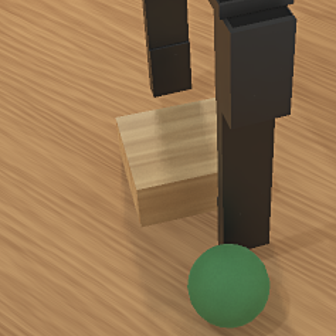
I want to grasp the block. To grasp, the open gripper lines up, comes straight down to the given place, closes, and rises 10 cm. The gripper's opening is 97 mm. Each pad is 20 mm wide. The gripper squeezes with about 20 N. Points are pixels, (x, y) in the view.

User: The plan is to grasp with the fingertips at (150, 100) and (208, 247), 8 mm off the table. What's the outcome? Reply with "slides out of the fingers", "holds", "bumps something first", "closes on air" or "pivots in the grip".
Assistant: holds
